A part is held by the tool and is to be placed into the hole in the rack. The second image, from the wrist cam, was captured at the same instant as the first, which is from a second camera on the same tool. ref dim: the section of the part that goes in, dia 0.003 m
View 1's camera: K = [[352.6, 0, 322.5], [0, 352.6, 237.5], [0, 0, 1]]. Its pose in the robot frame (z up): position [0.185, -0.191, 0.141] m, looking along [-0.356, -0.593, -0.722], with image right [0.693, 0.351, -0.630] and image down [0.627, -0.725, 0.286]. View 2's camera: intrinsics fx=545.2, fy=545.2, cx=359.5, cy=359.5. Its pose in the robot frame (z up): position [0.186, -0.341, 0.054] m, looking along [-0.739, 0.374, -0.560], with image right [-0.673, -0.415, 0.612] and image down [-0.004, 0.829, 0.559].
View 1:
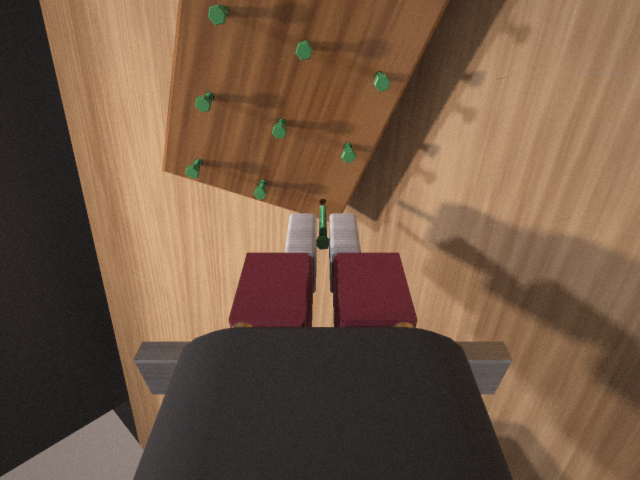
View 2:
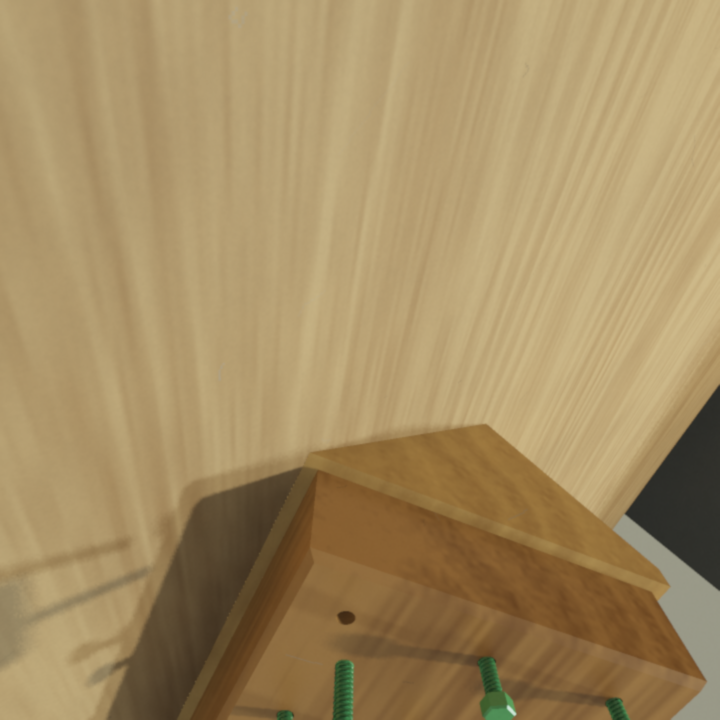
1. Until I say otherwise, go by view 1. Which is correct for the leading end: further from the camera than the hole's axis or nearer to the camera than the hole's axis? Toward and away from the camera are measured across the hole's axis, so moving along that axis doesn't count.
nearer
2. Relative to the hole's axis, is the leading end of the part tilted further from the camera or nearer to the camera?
further
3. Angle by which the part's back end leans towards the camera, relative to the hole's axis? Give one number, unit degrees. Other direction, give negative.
+2
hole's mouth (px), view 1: (323, 201)
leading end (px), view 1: (322, 208)
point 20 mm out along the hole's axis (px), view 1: (322, 229)
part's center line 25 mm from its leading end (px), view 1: (322, 244)
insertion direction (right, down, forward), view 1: [0.01, -0.63, 0.78]
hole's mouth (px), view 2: (345, 617)
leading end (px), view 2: (344, 664)
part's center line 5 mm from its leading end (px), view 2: (343, 697)
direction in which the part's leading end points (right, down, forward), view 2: [0.00, -0.45, 0.89]
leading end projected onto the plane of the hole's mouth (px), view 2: (345, 624)
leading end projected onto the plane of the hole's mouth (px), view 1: (323, 198)
